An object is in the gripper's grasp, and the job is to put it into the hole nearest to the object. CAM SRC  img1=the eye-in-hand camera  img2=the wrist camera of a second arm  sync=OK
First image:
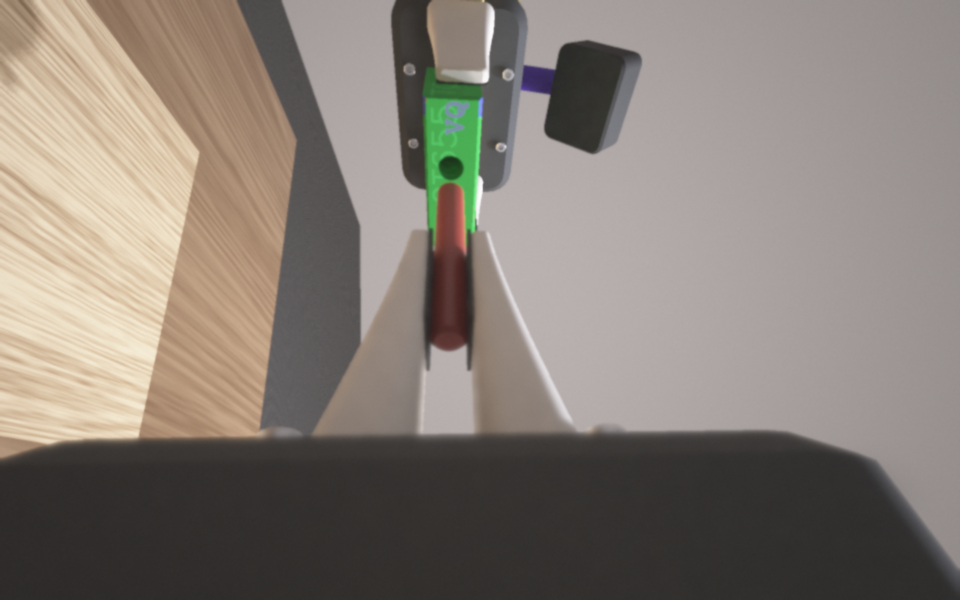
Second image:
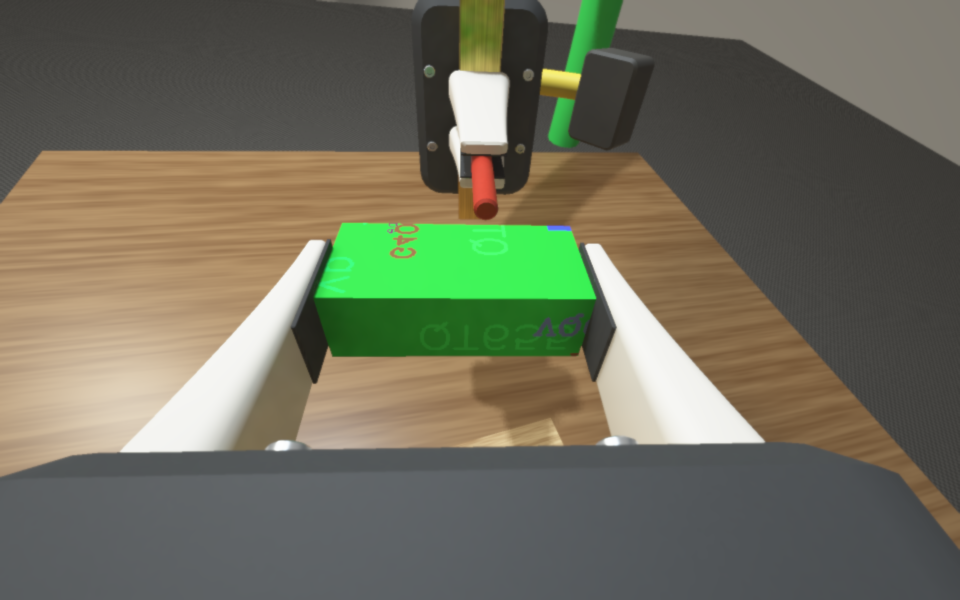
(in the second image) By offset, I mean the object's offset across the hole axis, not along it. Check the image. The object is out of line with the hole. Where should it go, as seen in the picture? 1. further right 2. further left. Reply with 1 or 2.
2
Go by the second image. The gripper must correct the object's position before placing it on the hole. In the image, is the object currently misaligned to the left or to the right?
To the right
